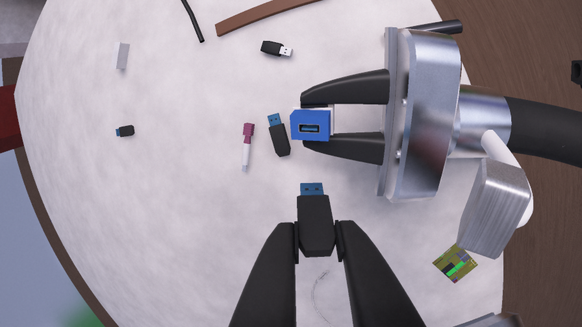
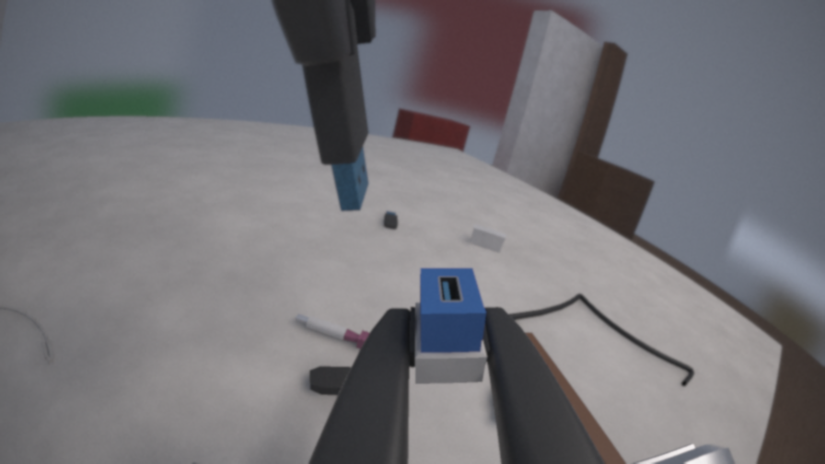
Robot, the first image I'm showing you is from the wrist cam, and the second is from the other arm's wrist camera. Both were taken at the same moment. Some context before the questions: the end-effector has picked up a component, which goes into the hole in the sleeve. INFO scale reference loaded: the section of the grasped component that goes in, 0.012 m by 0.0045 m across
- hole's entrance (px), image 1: (309, 128)
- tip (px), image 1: (311, 185)
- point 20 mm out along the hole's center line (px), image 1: (302, 141)
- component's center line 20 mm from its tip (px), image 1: (313, 210)
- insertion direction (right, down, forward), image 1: [0.24, -0.50, 0.83]
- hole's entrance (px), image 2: (449, 288)
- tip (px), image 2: (355, 197)
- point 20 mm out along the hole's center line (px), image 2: (453, 219)
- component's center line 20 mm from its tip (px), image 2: (341, 113)
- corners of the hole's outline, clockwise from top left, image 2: (439, 277), (456, 277), (461, 300), (442, 300)
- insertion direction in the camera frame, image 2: [0.00, 0.91, 0.40]
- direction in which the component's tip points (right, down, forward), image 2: [0.07, 0.78, 0.62]
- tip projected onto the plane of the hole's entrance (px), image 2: (363, 299)
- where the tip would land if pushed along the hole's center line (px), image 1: (318, 162)
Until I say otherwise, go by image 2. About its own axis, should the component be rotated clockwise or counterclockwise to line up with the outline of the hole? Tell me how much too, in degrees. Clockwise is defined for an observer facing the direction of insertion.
counterclockwise, 3°
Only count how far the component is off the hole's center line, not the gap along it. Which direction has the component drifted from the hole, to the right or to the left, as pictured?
It has drifted to the left.
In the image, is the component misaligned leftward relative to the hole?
Yes
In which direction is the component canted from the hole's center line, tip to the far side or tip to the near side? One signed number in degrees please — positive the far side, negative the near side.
14
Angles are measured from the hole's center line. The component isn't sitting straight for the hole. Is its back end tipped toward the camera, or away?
Toward
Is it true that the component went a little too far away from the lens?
No
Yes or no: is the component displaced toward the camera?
Yes
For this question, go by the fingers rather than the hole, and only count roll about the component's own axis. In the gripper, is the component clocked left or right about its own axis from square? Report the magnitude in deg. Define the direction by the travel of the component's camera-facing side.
0°
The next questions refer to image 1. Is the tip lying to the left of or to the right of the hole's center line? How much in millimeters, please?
right, 13.5 mm
